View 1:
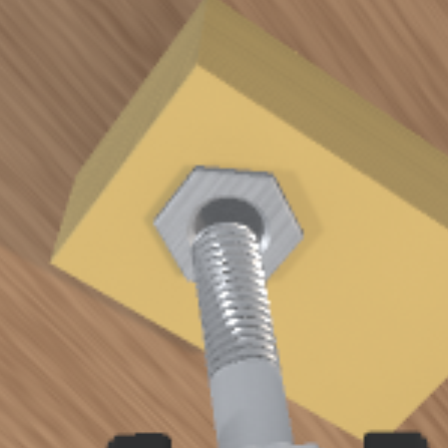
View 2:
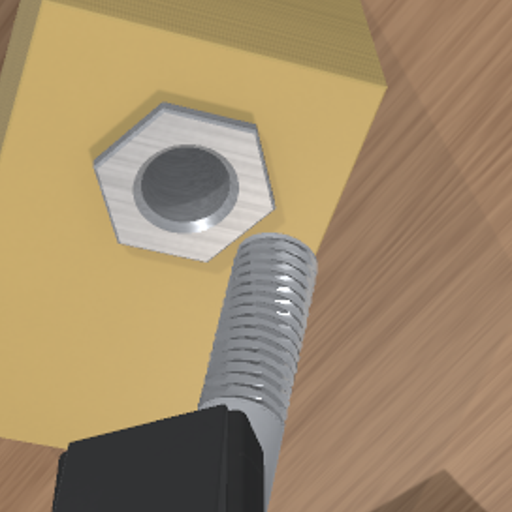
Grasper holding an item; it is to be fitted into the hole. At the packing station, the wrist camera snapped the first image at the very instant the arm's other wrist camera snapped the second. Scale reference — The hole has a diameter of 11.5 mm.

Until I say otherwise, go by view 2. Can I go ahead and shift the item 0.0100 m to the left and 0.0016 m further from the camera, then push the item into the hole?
No. Swing the item's rear end 17° to the right and 13° nearer to the camera, pivoting on its tip. Then make that move, and guide it straight in.
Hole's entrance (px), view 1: (228, 232)
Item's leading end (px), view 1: (224, 242)
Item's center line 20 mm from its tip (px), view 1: (242, 356)
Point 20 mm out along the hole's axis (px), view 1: (222, 301)
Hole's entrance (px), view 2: (186, 189)
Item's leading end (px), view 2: (277, 258)
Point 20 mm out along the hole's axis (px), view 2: (195, 282)
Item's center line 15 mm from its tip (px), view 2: (254, 359)
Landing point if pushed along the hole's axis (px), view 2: (262, 169)
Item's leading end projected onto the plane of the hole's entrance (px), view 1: (230, 177)
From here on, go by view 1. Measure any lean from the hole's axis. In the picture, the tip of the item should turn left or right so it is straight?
right
